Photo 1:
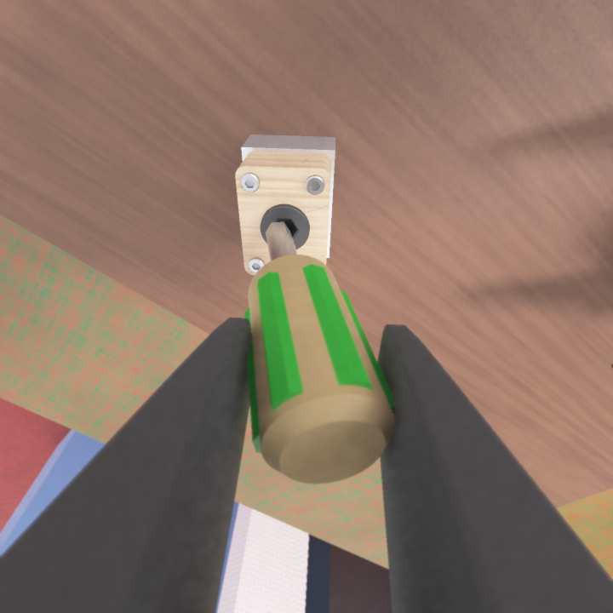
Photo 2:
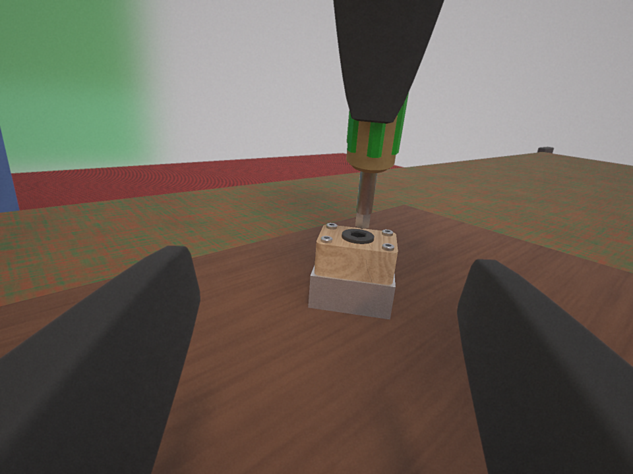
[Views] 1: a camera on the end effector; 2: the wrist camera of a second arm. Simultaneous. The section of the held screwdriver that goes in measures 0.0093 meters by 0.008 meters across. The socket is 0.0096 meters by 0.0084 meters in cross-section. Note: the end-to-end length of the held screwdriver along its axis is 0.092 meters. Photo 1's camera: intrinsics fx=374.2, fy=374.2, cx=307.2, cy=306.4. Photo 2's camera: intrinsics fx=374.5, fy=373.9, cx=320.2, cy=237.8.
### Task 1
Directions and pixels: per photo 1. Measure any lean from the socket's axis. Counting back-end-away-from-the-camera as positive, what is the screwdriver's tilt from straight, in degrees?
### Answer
-4 degrees
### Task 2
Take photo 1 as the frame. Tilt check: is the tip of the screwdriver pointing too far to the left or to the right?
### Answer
left
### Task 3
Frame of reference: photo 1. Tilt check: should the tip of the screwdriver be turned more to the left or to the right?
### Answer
right
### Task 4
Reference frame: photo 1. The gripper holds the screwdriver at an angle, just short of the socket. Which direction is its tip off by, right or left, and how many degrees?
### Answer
Left, 13 degrees
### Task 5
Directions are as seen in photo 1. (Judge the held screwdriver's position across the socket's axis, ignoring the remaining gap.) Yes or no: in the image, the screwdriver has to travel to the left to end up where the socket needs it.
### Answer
No
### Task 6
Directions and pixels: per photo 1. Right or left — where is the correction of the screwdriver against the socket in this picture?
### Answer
Right
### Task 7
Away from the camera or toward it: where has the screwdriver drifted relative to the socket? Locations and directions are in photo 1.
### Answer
Toward it
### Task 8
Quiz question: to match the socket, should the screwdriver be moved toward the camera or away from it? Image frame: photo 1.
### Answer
Away from it
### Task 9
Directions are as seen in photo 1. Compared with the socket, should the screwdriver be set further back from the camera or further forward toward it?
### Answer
Further back
